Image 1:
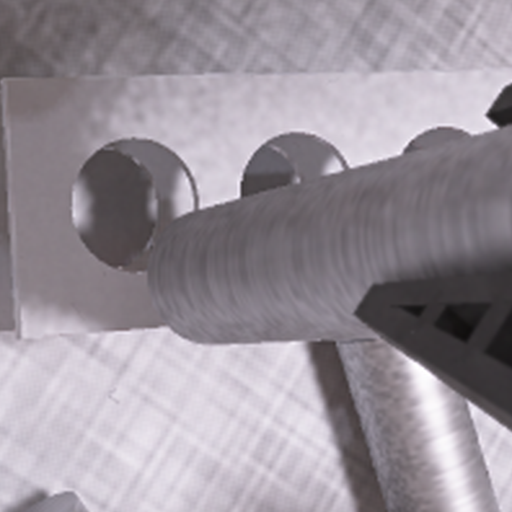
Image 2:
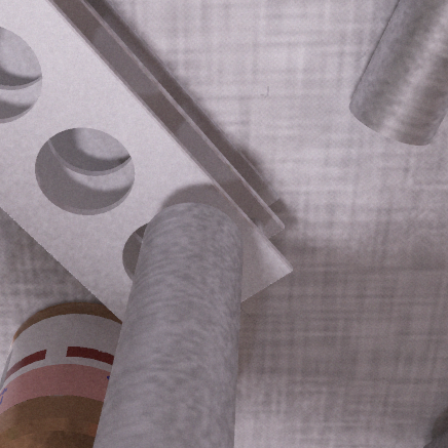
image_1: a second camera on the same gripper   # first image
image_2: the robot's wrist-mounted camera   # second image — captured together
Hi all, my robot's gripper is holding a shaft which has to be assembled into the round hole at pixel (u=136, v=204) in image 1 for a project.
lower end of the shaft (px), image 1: (210, 276)
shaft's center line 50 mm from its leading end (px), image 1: (391, 248)
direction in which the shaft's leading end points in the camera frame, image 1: [-0.39, 0.11, 0.91]
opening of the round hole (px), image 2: (169, 258)
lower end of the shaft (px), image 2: (192, 245)
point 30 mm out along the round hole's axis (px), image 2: (167, 348)
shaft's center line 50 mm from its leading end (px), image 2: (166, 432)
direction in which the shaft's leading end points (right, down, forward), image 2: [0.13, -0.52, 0.85]
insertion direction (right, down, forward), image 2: [0.04, -0.51, 0.86]
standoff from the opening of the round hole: 13 mm
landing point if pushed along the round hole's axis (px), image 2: (192, 212)
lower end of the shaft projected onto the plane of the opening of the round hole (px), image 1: (179, 276)

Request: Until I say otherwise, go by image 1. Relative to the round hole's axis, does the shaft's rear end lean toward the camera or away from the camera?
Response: away

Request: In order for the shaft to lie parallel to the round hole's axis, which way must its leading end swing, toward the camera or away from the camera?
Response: away

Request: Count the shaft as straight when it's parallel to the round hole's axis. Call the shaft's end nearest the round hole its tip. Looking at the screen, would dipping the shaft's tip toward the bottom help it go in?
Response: No

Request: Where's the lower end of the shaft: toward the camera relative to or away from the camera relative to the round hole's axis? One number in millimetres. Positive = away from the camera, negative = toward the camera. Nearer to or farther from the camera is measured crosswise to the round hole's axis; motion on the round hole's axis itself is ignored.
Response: +7

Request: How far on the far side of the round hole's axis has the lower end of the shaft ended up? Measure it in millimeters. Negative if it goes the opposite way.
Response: +7

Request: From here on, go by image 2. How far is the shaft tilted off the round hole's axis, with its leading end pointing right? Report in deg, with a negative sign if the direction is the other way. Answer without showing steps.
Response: +5

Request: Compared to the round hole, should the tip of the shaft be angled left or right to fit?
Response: Left.
